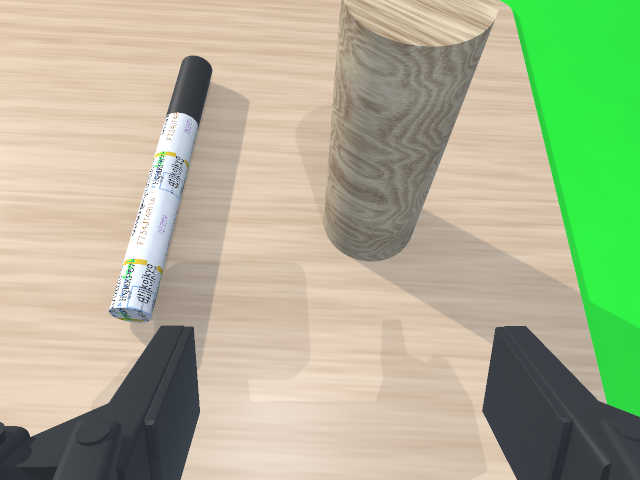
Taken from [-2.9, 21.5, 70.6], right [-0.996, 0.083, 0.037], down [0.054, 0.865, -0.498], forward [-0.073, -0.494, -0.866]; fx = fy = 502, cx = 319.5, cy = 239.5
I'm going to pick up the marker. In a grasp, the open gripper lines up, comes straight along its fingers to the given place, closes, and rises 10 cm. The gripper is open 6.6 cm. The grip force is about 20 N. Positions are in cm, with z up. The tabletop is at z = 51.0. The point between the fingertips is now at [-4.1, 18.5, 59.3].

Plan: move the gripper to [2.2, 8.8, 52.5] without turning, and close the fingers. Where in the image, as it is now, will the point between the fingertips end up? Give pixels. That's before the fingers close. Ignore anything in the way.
[162, 200]

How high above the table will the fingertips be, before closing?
1.5 cm

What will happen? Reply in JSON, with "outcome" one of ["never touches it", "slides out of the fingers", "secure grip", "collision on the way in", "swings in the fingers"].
{"outcome": "secure grip"}
